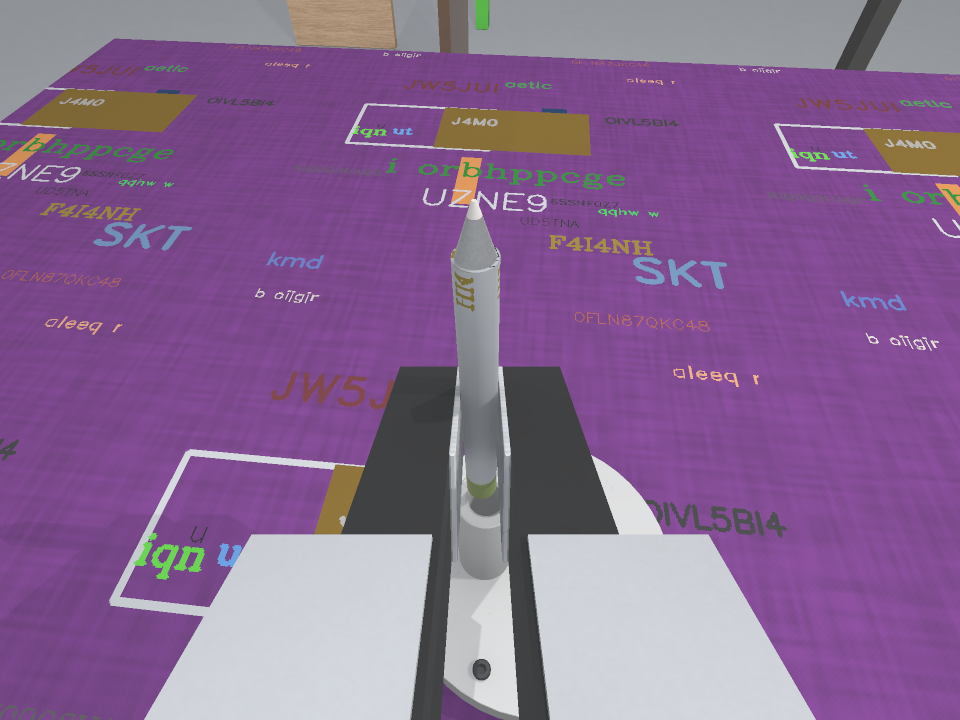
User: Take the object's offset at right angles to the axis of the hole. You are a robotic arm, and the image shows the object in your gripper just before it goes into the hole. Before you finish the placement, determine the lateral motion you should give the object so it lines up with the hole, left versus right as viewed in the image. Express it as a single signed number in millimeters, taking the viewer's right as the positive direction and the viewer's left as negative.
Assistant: +1.2 mm

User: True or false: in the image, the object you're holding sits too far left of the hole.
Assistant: True

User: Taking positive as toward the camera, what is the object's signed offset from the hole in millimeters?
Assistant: -0.8 mm
